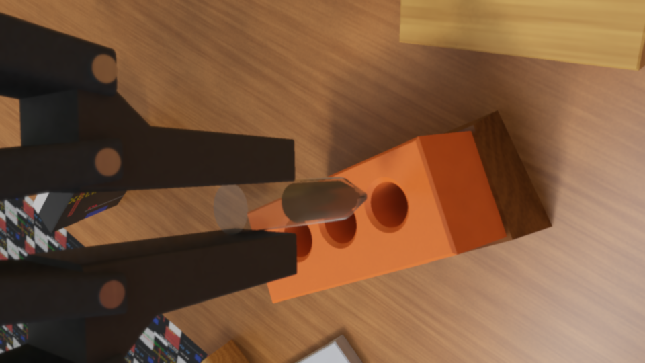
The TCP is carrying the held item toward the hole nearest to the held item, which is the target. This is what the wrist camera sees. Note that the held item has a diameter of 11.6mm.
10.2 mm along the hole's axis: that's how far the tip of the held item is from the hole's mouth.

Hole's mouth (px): [386, 205]
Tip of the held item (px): [363, 196]
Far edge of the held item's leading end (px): [359, 197]
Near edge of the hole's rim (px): [404, 201]
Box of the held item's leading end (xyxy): [359, 191, 367, 201]
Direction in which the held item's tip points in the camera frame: [0.66, -0.04, 0.75]
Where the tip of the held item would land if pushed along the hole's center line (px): [385, 191]
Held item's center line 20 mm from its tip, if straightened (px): [314, 206]
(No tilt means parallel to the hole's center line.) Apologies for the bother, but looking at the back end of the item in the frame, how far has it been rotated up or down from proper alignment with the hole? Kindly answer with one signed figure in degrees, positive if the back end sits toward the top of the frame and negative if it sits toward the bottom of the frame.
+4°
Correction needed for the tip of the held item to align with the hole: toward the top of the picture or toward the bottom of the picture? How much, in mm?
3.9 mm down
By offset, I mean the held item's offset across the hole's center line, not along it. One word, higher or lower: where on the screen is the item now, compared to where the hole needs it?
higher
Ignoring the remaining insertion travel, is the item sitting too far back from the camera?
No.
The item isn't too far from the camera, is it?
No, it isn't.
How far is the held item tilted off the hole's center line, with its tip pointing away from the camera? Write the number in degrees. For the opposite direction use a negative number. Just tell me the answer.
3
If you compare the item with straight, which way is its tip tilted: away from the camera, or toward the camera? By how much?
Away from the camera, 3 degrees
